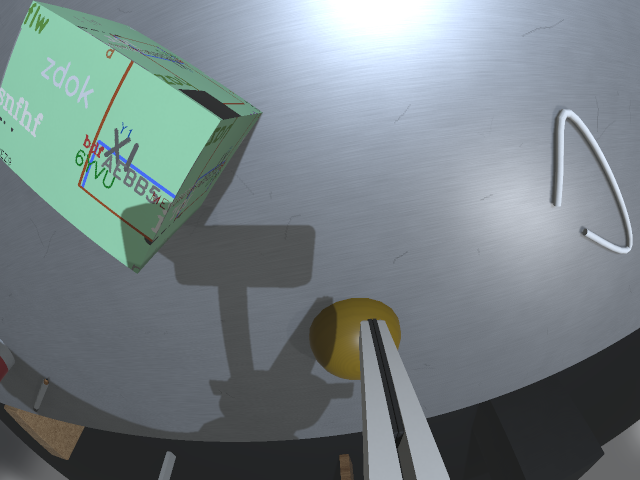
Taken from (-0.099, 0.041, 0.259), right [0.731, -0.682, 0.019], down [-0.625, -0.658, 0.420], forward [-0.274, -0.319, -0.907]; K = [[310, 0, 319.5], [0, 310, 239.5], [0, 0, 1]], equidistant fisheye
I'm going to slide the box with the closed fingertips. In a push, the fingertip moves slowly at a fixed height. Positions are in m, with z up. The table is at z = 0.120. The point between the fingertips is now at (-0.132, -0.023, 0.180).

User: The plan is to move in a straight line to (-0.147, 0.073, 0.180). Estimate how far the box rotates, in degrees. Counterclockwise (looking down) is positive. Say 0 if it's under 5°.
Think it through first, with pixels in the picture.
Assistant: The push goes from (370, 327) to (116, 156).
In the picture, it goes mostly left.
The center of mass is at (122, 118). Projected to the push's height, it's at (76, 127).
The push's line passes through the center of mass.
Pushing left, through the center of mass, slides it with almost no turn.
Answer: 0
